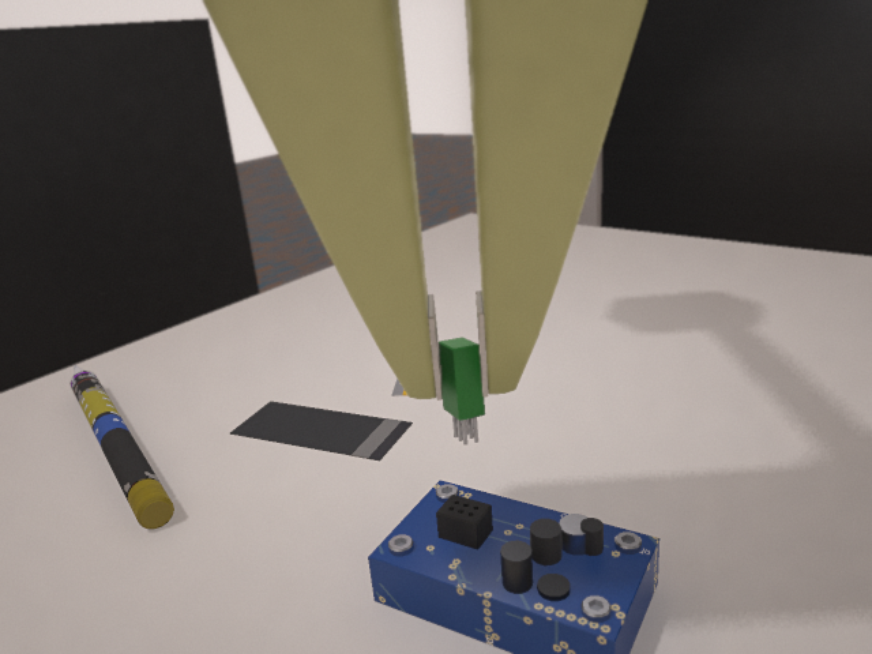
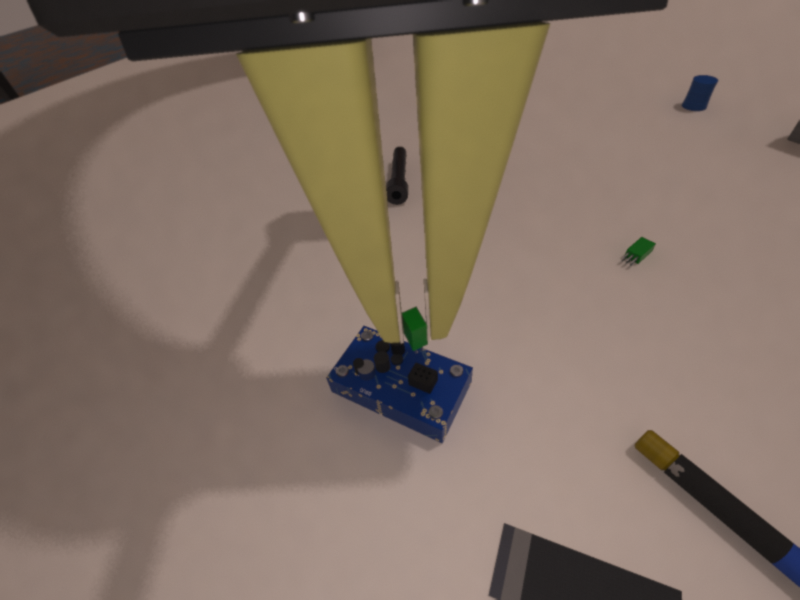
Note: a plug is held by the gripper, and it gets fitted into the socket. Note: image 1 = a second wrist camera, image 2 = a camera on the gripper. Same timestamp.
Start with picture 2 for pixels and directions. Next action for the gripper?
Tilt the plug's top 9.9 degrees away from the viewer, pivoting on its bottom. Twist it 37.5 degrees anticlockwise, as seen from its top. Move the plug 1.8 mm to the right and 1.0 mm toward the viewer. Then guide it straight in.

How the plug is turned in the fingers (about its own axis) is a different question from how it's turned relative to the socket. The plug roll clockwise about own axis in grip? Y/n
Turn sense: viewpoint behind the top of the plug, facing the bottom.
No
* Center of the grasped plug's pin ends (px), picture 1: [466, 439]
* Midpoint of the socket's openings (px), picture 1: [463, 508]
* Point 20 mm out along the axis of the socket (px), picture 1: [457, 431]
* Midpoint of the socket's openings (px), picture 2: [422, 373]
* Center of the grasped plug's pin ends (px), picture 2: [416, 345]
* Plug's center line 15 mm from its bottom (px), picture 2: [414, 327]
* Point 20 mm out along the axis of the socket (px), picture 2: [420, 345]
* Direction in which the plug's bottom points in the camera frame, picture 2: [0.06, 0.53, 0.85]
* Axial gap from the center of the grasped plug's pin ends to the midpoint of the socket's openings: 18.6 mm
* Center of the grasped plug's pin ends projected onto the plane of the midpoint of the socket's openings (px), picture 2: [418, 371]
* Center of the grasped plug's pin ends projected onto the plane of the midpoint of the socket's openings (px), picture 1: [471, 510]
